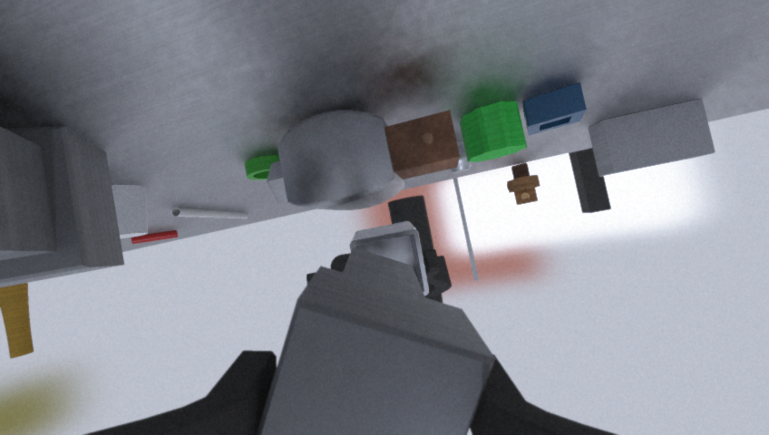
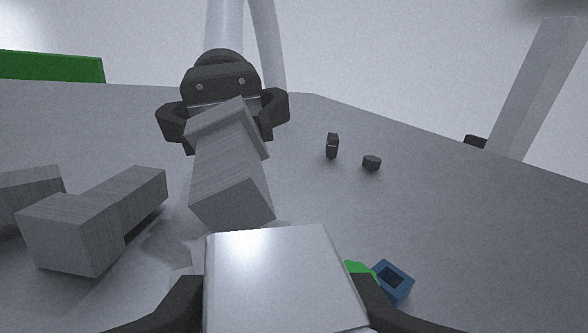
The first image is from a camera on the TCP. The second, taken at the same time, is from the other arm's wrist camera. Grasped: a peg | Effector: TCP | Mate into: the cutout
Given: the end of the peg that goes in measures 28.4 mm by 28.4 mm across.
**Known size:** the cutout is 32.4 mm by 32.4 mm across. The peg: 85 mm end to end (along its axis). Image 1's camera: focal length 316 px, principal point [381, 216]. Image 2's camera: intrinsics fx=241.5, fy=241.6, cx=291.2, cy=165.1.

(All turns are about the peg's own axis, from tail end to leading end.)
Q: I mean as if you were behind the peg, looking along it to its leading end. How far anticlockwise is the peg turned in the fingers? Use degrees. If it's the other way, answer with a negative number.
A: -16
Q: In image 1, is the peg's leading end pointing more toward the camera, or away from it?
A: away
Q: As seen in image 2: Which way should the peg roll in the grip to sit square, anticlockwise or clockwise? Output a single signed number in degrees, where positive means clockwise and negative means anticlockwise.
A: 16
